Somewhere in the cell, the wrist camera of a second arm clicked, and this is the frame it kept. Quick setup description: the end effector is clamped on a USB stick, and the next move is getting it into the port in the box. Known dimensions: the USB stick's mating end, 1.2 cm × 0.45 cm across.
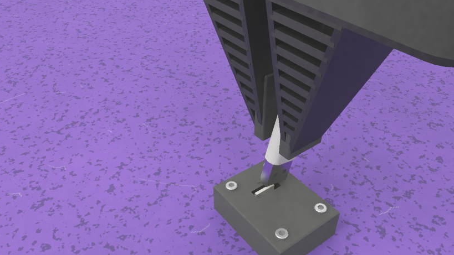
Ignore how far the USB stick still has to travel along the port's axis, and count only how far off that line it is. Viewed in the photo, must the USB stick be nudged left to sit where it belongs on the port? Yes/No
Yes

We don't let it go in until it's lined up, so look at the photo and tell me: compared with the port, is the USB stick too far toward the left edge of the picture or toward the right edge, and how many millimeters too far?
Toward the right edge, 2.5 mm

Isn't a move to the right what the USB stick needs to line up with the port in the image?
No

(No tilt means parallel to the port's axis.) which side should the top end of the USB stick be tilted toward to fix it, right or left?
left

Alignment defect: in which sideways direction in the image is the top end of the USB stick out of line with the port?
Right

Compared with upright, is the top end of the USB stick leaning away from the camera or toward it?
away

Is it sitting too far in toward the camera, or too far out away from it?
Too far out away from it

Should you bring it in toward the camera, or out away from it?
In toward the camera

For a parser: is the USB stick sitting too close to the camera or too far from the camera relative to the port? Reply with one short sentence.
It is too far from the camera.
